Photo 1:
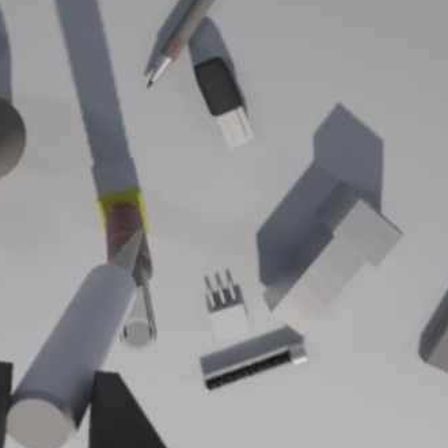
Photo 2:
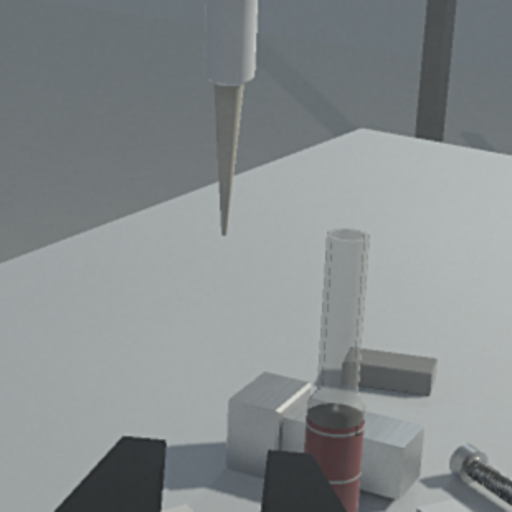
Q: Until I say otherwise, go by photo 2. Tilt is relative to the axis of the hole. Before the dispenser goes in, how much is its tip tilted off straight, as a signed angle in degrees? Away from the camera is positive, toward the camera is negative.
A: +12°

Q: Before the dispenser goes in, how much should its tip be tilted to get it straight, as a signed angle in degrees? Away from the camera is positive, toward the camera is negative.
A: -12°

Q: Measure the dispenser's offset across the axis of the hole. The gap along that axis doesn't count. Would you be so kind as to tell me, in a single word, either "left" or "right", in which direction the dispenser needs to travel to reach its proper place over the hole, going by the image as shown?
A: right

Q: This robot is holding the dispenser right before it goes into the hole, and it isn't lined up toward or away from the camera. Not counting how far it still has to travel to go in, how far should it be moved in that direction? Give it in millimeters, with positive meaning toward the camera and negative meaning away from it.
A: -5.6 mm

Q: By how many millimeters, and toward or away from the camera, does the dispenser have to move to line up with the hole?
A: 5.6 mm away from the camera.

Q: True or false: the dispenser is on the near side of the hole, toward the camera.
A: True
